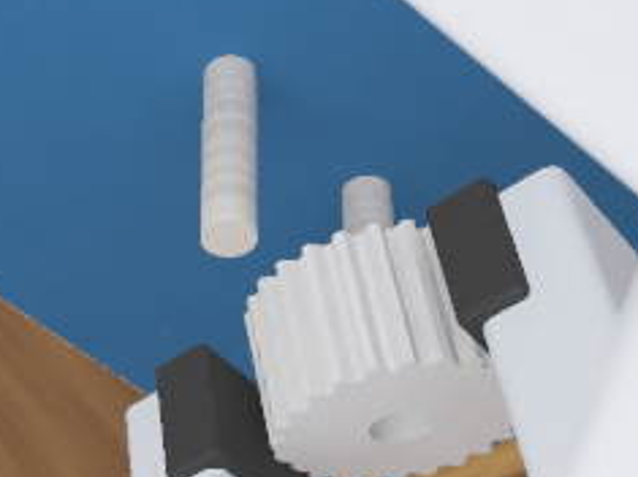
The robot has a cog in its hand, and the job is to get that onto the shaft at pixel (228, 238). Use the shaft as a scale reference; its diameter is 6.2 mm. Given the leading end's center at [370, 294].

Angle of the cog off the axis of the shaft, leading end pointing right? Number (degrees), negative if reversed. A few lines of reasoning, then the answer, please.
Leading end at [370, 294]
10 mm back along its center line: [391, 380]
If it were straight, that would be at [375, 376]
The difference has a component of 17.1 px right
At about 10.75 px/mm, that's 17.1 / 10.75 = 1.6 mm
Its rear end leans asin(1.6 / 10) = 9° that way, so its leading end points left
=> -9
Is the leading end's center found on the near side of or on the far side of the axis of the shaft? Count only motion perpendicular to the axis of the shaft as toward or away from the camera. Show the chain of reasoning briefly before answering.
Leading end at [370, 294], shaft at [228, 238]
Gap along the axis ≈ 13.1 mm
Pushed straight on, it lands at [363, 197]
Its miss has a component of 34.8 px to the near side
Scale that way ≈ 6.18 px/mm
Offset = 34.8 / 6.18 = 5.6 mm
=> Near side
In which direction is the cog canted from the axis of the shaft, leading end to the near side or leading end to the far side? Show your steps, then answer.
If it were straight, the cog would be seen about 52° from end-on
It's seen about 59° from end-on
Its rear end leans 59 - 52 = 7° to the far side, so its leading end points to the near side
=> Near side
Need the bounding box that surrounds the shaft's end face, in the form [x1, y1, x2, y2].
[200, 220, 257, 256]
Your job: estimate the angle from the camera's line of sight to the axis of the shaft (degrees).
49 degrees
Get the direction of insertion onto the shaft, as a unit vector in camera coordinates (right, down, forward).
[0.10, -0.81, 0.57]
